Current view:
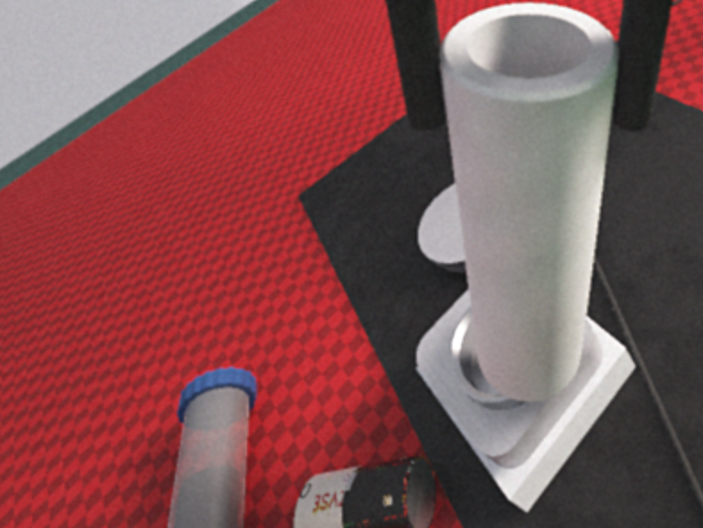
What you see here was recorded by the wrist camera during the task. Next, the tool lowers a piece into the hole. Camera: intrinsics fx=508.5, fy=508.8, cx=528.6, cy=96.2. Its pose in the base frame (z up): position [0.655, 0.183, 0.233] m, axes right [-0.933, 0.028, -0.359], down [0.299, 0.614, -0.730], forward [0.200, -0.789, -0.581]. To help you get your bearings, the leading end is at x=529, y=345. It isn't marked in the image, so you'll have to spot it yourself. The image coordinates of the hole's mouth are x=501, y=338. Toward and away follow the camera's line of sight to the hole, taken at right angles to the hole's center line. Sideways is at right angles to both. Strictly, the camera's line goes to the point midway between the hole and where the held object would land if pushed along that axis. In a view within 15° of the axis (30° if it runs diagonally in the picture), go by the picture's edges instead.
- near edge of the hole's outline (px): x=529, y=374
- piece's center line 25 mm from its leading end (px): x=529, y=310
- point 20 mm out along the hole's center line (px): x=481, y=315
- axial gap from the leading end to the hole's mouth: 7.3 mm
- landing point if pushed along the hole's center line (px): x=535, y=353
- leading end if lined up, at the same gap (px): x=494, y=330
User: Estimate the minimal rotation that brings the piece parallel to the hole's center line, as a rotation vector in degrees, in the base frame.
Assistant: [-1, 21, 0]
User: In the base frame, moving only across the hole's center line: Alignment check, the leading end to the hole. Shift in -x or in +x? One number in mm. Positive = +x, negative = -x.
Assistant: 14.9
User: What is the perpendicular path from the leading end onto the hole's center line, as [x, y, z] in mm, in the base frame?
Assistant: [14.9, -9.0, 0.0]
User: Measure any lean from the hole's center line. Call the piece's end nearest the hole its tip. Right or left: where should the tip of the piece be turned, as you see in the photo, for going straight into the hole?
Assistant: right
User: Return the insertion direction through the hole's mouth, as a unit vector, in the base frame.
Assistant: [0.00, 0.00, -1.00]
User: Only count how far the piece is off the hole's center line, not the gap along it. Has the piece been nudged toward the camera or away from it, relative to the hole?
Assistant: Toward it
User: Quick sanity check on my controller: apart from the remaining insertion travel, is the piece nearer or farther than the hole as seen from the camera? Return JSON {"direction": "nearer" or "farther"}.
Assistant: {"direction": "nearer"}
